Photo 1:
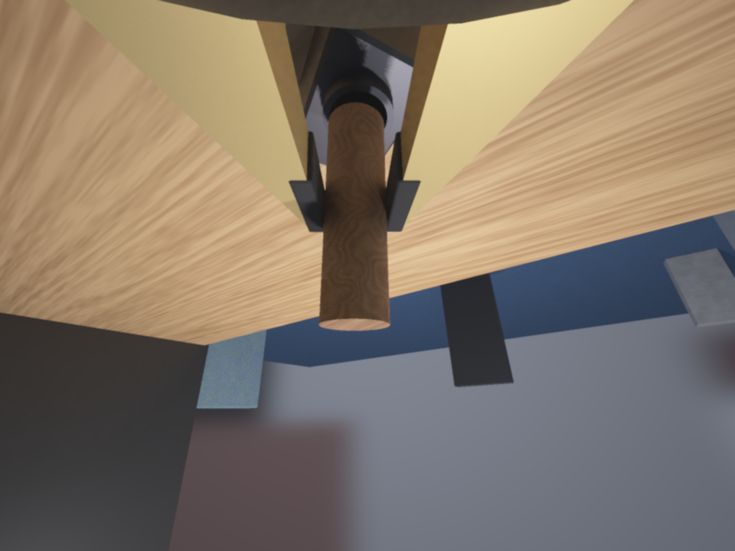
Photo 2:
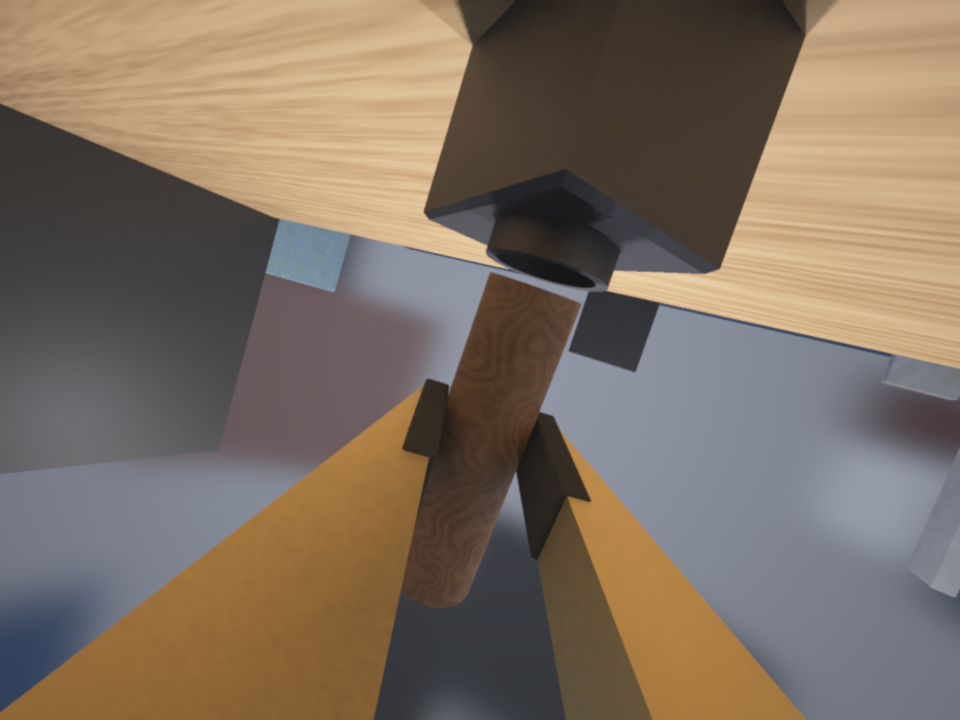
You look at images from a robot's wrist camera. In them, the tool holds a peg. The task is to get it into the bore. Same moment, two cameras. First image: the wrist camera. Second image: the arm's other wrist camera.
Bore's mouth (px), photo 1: (358, 119)
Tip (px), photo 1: (356, 126)
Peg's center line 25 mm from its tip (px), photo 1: (355, 173)
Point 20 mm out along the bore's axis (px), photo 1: (359, 151)
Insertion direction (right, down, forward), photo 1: [-0.03, -0.91, 0.42]
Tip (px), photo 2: (535, 288)
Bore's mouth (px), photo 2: (545, 271)
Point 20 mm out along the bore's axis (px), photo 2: (520, 346)
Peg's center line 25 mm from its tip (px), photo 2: (502, 377)
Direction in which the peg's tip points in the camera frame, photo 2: [0.33, -0.93, -0.19]
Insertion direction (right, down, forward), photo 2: [0.30, -0.95, -0.09]
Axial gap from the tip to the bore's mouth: 5 mm
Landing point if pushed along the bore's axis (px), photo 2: (541, 270)
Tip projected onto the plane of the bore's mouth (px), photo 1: (356, 119)

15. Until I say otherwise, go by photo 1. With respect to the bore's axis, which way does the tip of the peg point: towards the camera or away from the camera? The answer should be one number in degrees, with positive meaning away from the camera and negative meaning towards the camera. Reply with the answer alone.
-6.1

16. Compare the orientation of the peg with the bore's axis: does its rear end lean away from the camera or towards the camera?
Away

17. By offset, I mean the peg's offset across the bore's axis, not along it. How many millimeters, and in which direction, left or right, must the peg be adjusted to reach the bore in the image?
1 mm, right

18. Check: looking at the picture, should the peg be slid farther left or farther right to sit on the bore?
Farther right

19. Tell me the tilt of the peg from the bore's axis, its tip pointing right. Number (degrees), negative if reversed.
+1.1

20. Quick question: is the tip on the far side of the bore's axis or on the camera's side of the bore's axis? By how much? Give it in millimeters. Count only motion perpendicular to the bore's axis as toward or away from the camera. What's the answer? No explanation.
0 mm

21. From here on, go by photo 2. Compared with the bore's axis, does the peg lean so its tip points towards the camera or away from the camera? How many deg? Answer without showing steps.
5.8° towards

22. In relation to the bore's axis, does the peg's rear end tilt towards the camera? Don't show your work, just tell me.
No
